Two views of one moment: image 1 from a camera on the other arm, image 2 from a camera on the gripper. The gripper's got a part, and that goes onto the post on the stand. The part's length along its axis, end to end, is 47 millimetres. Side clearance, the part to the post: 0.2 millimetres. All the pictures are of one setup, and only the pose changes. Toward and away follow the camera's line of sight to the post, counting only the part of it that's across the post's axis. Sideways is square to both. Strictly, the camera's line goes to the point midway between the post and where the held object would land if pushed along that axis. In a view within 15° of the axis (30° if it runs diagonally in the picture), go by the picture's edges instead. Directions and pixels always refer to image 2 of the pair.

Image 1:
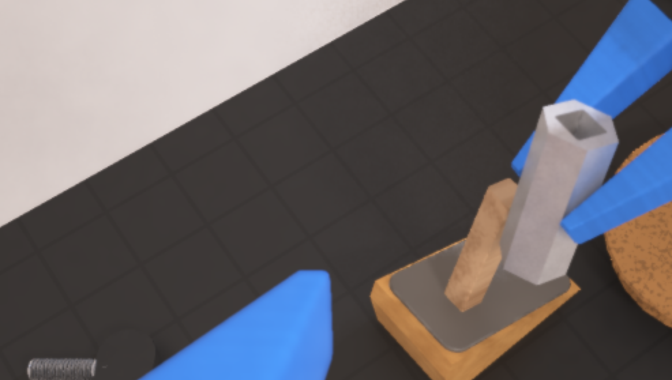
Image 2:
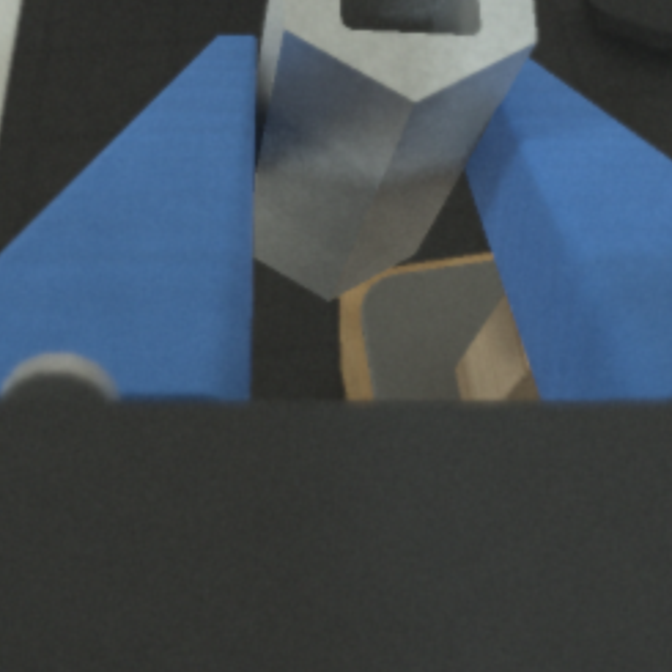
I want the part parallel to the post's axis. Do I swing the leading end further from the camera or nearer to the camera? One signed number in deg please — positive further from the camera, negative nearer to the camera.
+4

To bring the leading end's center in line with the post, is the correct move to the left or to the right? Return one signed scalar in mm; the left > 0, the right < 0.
-26.9

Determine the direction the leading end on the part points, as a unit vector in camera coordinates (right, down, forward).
[-0.13, 0.47, 0.87]

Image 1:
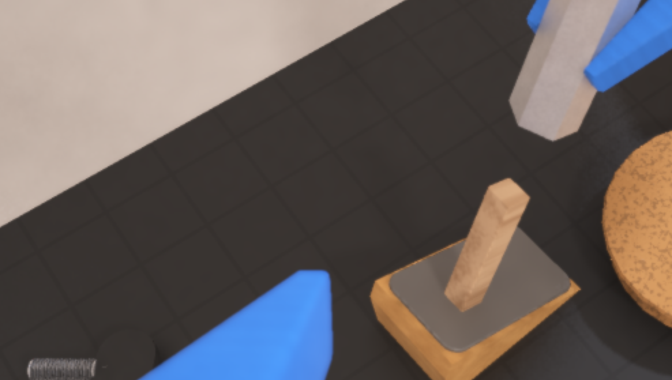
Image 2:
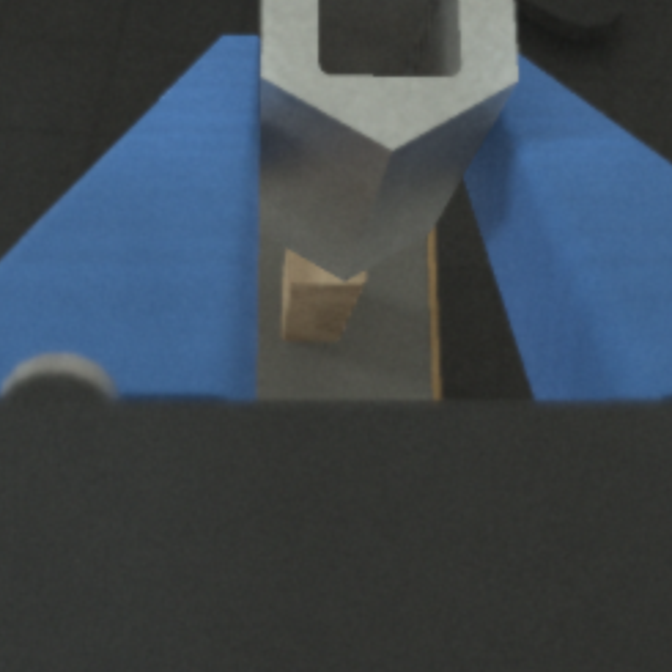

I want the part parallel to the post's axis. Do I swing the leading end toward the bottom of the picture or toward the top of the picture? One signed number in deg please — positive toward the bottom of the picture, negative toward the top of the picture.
0

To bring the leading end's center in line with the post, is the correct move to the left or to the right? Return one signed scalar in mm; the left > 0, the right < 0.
0.0

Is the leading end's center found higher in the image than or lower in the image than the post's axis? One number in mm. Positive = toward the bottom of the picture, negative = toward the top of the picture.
0.0

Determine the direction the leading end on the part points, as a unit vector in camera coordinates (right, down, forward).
[-0.06, 0.37, 0.93]

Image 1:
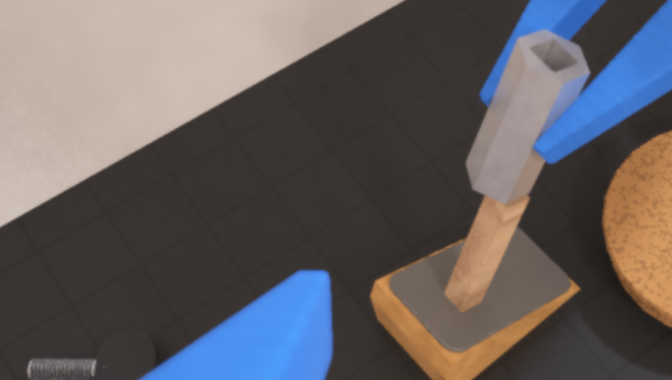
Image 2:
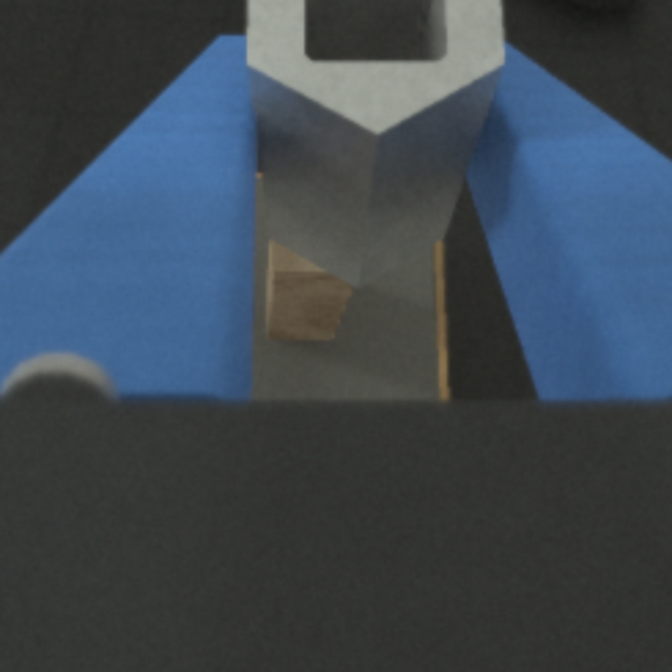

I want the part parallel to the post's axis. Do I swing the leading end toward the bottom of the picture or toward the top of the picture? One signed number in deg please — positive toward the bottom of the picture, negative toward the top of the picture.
-2

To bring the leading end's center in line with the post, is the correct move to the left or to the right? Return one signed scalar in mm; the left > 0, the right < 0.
+3.9

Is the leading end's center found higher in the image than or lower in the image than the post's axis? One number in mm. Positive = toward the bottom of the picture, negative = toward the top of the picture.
-2.9

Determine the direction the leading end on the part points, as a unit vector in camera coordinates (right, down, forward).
[-0.02, 0.40, 0.92]

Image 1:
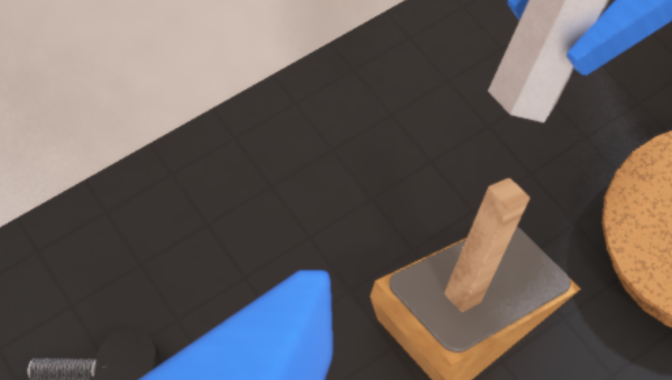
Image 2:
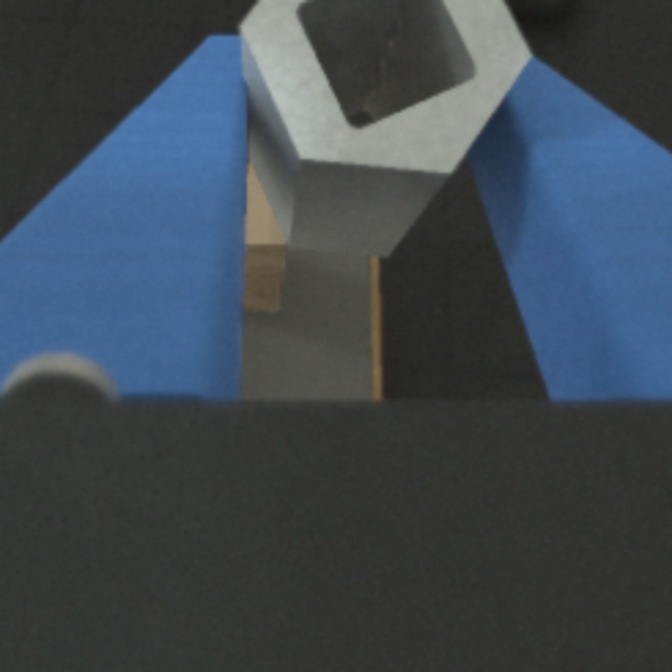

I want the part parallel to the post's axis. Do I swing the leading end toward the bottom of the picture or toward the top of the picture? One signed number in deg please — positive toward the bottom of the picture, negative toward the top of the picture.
+5

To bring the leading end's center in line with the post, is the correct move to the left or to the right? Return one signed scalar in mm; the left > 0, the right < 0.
+10.1

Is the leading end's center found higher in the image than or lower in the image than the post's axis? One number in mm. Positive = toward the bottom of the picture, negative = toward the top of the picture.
+2.5

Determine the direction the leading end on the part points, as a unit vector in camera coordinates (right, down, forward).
[-0.06, 0.29, 0.96]

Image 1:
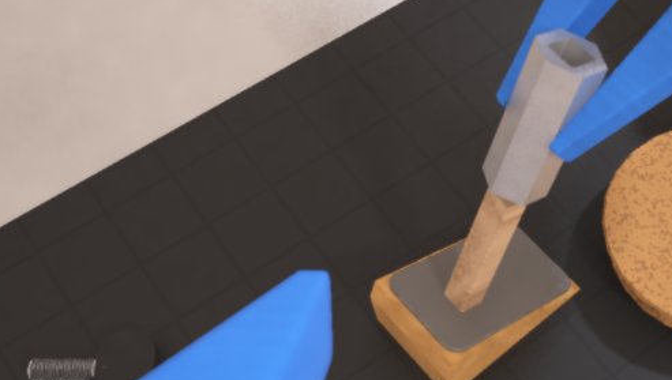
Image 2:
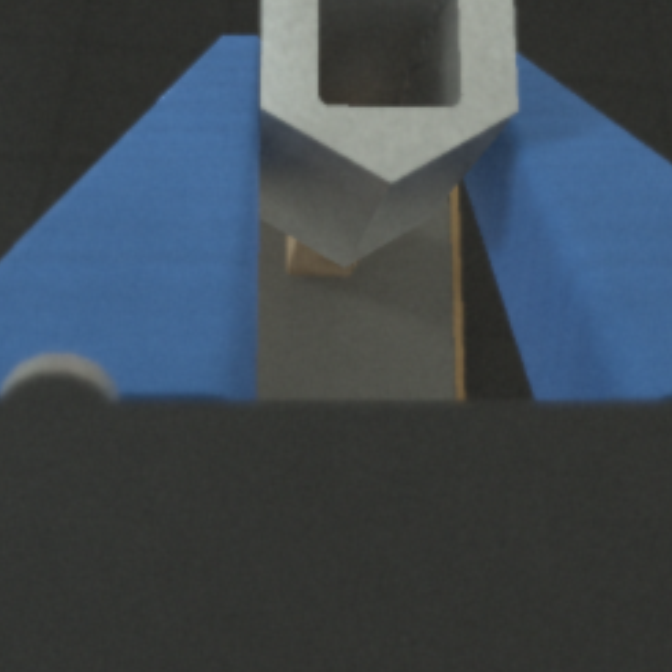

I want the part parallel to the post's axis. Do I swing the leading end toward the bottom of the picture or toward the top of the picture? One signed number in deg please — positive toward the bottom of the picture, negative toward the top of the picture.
0

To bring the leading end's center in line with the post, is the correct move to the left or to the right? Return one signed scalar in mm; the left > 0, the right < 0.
-0.1

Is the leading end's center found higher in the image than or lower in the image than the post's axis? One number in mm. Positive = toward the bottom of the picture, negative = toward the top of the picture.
0.0

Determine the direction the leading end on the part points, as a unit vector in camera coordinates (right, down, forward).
[-0.06, 0.29, 0.95]
